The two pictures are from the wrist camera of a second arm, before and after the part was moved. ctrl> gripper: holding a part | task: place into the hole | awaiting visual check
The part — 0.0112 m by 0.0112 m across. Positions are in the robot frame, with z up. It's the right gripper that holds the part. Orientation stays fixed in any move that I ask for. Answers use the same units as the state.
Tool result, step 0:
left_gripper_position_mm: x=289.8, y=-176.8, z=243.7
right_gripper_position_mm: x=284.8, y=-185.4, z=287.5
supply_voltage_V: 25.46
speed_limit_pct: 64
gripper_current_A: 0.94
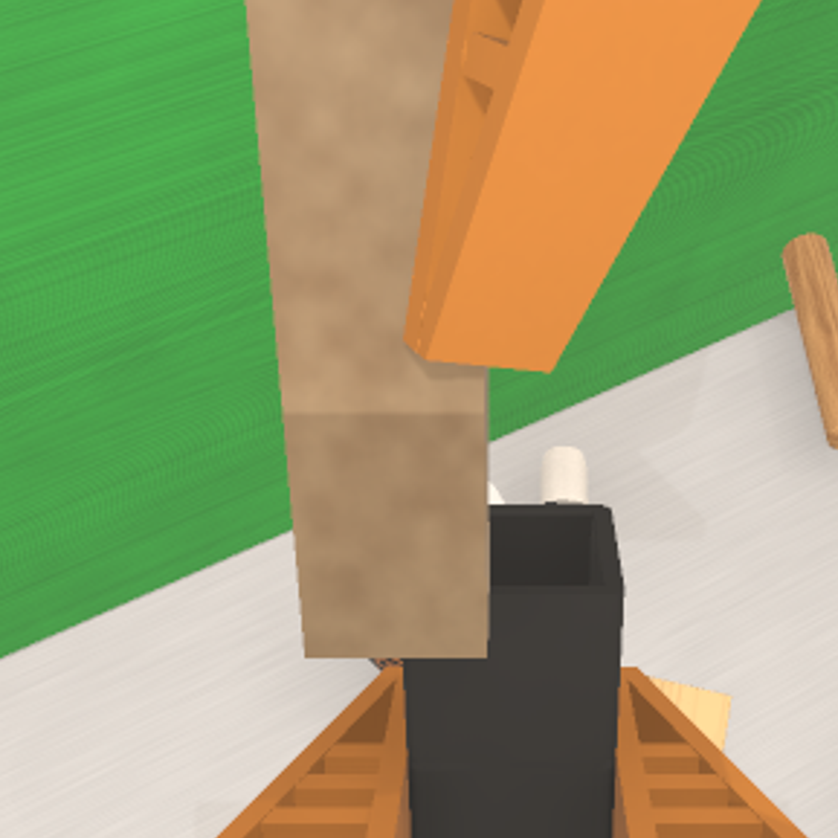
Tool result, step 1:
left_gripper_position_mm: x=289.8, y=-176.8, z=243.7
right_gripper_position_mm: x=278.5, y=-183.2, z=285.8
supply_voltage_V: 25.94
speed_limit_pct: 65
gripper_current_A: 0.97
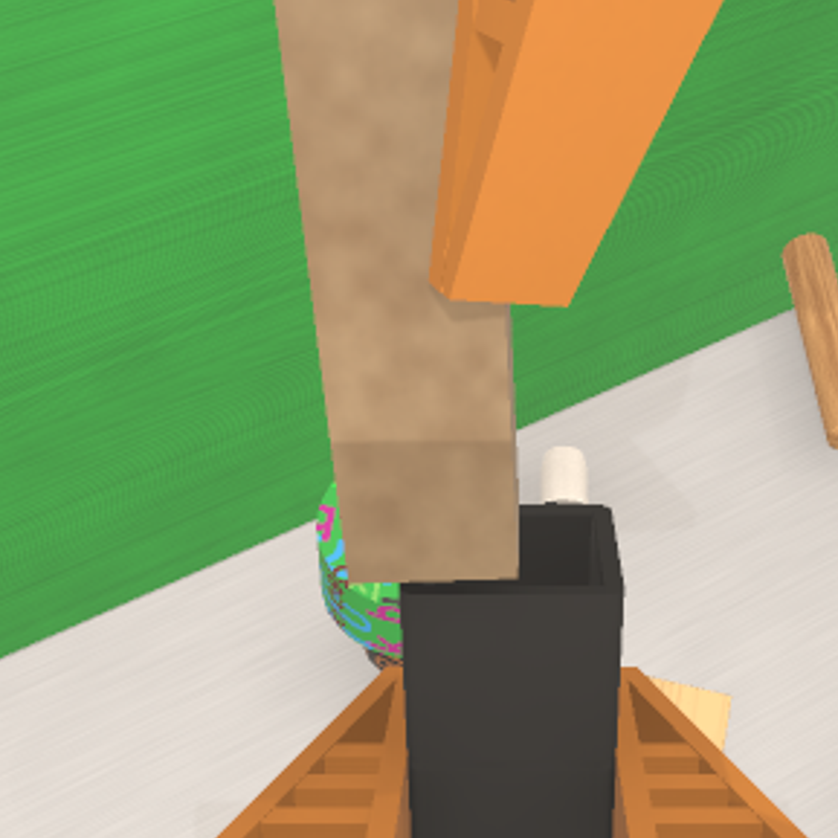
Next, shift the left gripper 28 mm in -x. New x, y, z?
x=261.8, y=-176.8, z=243.7
